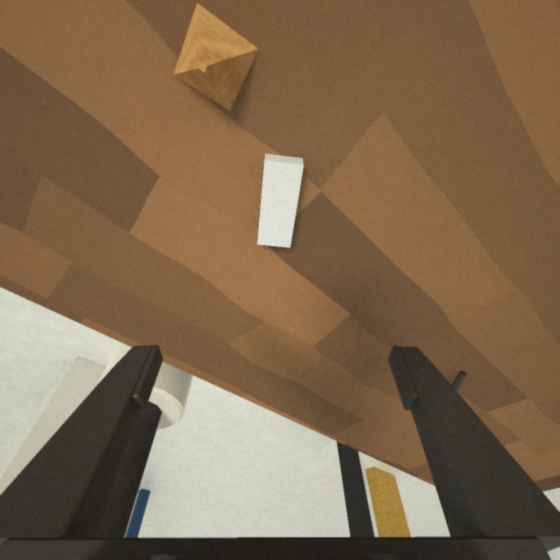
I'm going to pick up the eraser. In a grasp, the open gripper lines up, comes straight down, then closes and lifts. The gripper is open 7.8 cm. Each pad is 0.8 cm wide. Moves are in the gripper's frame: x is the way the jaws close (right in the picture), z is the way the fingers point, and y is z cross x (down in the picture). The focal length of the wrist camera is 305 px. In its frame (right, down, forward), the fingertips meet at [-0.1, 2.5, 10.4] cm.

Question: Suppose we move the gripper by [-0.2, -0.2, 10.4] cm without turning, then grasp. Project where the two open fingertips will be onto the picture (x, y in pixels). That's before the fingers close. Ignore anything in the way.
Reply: [209, 210] and [338, 211]

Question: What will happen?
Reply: It's held firmly, and lifts cleanly.

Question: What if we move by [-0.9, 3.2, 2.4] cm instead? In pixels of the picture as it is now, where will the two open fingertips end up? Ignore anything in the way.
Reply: [173, 353] and [341, 354]

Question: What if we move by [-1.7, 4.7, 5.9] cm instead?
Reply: [181, 320] and [313, 321]
